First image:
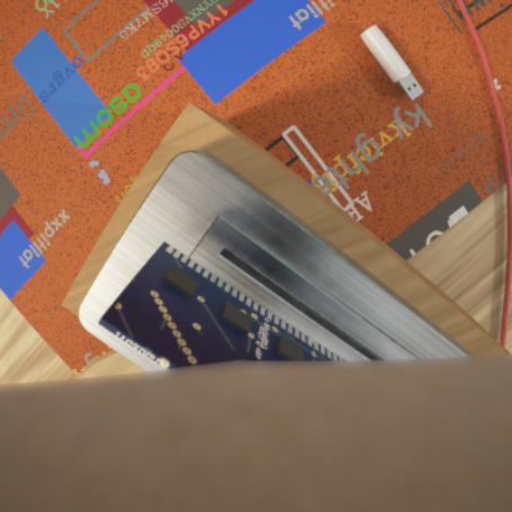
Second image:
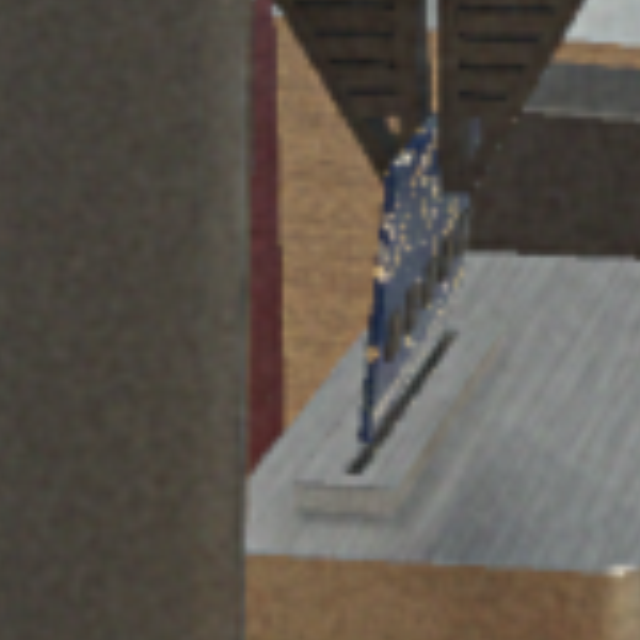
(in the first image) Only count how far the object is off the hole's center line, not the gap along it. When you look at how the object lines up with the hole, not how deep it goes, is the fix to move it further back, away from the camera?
Yes

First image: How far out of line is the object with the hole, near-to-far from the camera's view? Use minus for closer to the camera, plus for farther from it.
-7.8 mm

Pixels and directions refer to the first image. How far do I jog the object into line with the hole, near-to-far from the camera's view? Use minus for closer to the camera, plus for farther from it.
+7.8 mm

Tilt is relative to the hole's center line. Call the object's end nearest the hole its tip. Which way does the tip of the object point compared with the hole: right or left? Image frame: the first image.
Right

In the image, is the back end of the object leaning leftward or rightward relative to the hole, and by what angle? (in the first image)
Leftward, 4.8°

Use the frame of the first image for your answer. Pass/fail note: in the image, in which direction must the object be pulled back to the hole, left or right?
Right

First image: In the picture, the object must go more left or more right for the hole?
More right

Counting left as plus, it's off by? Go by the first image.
11.2 mm

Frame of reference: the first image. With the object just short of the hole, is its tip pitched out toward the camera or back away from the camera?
Out toward the camera

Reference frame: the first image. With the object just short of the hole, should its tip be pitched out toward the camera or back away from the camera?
Back away from the camera
